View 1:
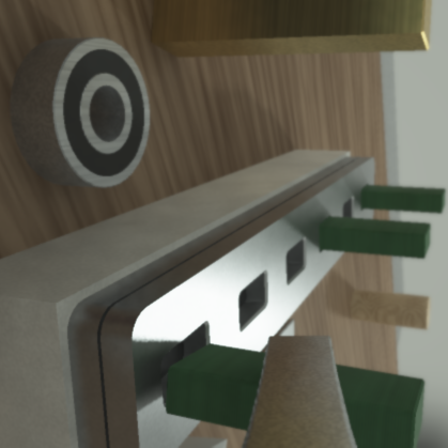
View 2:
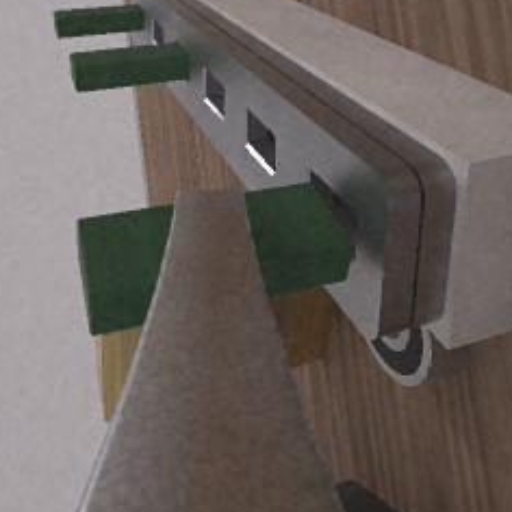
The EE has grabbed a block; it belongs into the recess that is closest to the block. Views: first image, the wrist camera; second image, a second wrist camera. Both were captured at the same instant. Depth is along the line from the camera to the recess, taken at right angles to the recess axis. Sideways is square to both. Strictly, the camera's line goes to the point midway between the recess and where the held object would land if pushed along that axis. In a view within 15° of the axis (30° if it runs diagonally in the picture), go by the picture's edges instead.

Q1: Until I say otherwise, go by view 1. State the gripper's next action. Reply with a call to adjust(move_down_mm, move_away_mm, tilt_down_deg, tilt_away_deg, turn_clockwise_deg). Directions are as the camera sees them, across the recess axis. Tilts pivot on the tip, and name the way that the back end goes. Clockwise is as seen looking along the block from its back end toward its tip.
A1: adjust(-2.8, 4.2, -1, -1, -11)

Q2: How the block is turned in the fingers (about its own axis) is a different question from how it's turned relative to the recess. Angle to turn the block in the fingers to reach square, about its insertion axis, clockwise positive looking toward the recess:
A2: -12°

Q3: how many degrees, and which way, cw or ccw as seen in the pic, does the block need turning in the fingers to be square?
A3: 12° ccw

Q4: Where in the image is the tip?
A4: [188, 375]

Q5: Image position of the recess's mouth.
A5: [188, 361]

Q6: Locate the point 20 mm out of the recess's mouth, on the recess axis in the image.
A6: [274, 375]

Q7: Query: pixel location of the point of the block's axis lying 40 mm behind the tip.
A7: [382, 412]

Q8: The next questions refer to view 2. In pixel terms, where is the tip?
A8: [327, 228]

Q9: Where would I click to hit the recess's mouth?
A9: [328, 212]

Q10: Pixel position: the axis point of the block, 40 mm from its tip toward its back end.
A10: [122, 267]

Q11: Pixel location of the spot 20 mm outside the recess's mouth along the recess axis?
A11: [236, 232]

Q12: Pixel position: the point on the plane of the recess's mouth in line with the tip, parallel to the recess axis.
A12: [341, 225]

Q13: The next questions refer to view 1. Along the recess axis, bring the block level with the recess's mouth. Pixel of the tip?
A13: [176, 373]
